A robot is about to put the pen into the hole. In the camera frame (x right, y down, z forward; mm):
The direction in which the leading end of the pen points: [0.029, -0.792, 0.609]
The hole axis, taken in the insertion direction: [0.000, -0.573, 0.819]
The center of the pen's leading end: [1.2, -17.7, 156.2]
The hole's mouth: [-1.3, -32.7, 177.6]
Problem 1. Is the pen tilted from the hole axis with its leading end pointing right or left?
Right

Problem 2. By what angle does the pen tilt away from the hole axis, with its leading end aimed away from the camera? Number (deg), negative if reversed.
-17

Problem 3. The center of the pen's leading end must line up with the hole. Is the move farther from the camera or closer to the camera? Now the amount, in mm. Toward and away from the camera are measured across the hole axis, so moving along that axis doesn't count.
0 mm

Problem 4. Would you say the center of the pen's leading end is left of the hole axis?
No
